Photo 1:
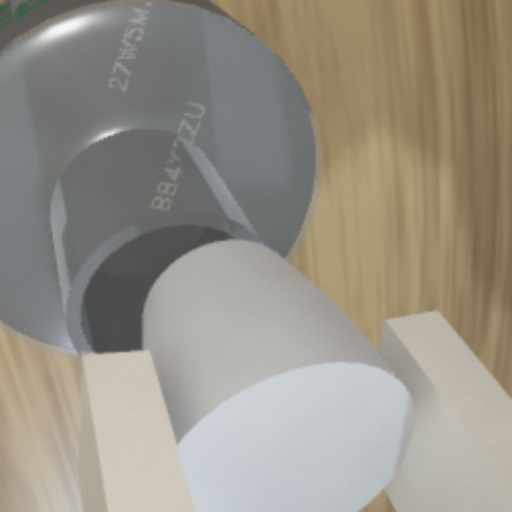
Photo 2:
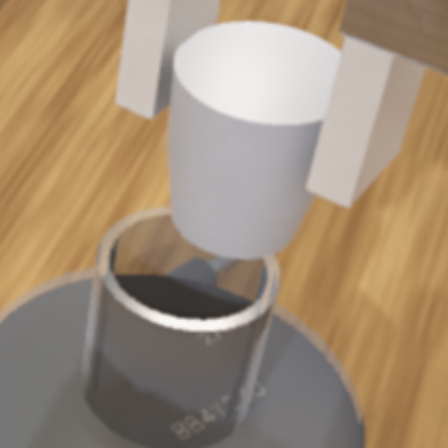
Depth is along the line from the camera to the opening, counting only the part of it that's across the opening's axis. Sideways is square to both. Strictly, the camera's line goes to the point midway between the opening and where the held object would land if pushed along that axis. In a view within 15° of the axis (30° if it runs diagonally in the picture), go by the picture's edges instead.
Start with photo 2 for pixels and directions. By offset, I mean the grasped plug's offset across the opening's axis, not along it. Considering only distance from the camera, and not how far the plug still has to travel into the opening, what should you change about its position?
Move it closer to the camera
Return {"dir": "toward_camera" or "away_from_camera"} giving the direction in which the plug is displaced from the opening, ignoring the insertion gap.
{"dir": "away_from_camera"}
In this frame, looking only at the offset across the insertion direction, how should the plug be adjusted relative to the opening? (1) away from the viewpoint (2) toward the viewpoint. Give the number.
2
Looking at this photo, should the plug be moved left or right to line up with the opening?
It should be moved left.
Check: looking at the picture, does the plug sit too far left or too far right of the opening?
Too far right
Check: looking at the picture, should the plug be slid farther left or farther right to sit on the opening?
Farther left
